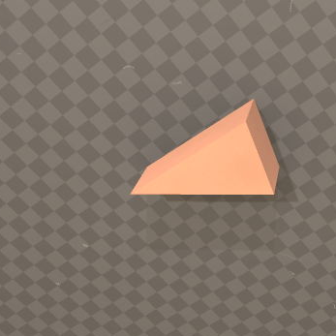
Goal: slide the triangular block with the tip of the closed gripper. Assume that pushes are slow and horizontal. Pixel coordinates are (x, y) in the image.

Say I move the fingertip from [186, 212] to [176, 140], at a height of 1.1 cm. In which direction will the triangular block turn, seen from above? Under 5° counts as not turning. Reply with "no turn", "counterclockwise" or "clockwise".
clockwise
